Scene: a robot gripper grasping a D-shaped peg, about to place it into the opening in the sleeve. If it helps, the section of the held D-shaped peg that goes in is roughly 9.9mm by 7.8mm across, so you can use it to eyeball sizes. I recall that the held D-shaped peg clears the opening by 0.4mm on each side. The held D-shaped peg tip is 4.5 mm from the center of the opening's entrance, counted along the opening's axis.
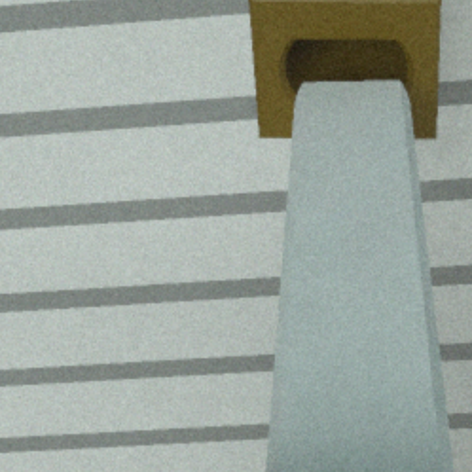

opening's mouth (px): [346, 73]
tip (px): [352, 112]
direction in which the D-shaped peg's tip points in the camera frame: [-0.03, -0.39, 0.92]
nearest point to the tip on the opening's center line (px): [344, 107]

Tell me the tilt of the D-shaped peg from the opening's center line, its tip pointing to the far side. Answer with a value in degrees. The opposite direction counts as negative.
19

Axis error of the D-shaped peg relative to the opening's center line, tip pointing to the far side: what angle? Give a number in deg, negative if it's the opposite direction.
19

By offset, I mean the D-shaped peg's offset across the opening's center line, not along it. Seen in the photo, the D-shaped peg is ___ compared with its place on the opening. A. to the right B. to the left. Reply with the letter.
A

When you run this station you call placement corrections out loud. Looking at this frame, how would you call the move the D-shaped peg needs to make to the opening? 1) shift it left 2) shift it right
1

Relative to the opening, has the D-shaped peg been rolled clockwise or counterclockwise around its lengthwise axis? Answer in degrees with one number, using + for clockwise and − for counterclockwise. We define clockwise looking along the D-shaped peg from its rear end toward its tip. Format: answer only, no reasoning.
-1
